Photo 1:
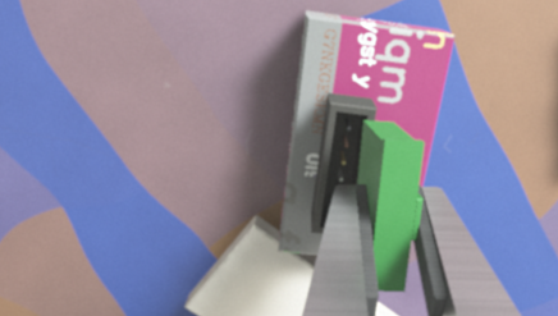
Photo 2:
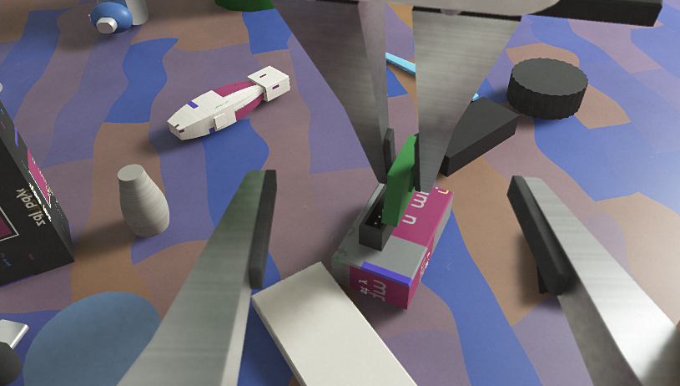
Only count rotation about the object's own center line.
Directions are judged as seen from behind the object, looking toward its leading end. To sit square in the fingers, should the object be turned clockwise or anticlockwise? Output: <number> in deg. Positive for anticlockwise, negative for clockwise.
3
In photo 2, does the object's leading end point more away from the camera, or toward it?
away
